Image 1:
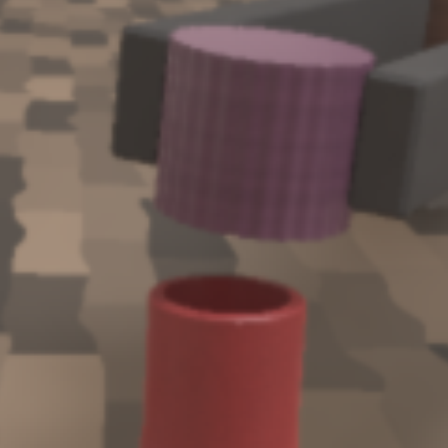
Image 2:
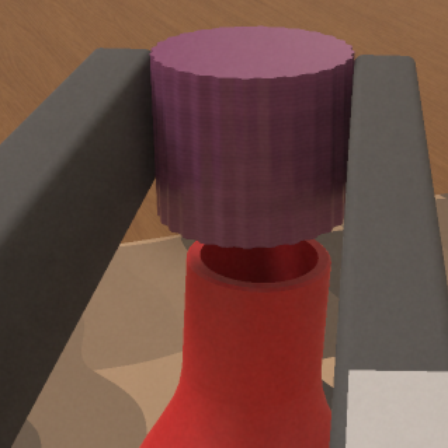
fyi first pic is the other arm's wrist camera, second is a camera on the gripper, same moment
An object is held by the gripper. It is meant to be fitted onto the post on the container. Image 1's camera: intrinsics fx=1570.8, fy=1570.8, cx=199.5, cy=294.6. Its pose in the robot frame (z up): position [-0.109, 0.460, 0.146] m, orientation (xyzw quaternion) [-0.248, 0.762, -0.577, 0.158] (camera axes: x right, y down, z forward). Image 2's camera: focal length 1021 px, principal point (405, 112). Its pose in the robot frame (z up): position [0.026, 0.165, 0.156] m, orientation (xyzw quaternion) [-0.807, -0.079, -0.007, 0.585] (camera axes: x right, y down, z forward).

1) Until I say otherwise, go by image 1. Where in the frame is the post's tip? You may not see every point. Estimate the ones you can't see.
(227, 294)

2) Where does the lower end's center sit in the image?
(252, 212)

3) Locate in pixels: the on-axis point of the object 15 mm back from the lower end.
(265, 99)

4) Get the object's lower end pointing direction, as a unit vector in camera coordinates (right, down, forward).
[-0.11, 0.94, 0.31]

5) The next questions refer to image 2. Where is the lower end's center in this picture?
(255, 206)

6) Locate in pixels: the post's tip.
(259, 254)

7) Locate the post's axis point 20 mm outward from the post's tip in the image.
(268, 124)

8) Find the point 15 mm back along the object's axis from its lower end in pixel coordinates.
(254, 101)

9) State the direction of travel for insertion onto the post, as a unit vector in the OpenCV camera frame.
[-0.10, 0.94, 0.31]

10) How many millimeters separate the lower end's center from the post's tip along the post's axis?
10 mm

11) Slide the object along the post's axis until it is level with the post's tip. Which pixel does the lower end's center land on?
(251, 272)

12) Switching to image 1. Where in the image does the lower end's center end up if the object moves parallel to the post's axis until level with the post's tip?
(248, 285)

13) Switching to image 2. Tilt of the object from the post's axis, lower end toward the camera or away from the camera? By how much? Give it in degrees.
0 degrees

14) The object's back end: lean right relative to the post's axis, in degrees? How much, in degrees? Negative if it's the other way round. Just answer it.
-4

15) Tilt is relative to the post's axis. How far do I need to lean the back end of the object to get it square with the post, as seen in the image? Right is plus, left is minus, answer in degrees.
4°

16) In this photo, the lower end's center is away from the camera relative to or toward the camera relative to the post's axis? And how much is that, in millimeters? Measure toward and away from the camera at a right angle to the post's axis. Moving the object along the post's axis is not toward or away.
5 mm toward

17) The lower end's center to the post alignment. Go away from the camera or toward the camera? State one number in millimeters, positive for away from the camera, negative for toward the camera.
5

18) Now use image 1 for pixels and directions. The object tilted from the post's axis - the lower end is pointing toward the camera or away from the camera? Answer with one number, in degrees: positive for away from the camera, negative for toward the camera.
2

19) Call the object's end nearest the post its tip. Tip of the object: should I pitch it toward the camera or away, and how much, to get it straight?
Toward, 2°
